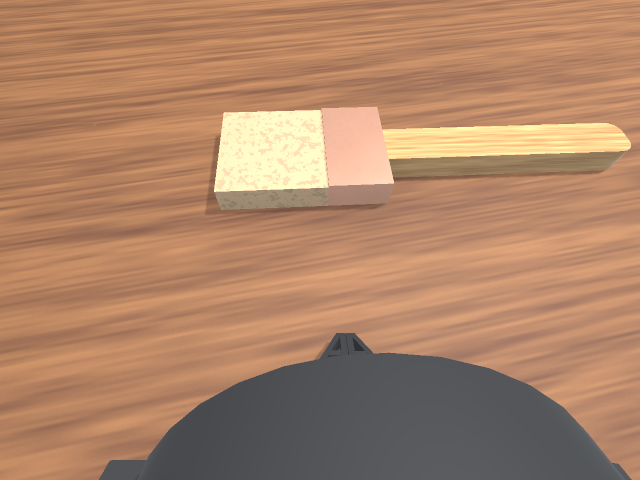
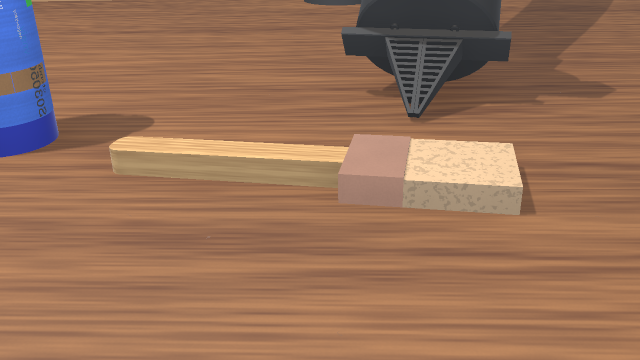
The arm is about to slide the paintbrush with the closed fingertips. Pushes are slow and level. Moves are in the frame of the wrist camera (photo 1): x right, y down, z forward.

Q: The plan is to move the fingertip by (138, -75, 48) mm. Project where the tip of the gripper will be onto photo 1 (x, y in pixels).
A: (632, 149)

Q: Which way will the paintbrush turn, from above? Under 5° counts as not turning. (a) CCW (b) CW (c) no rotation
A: c
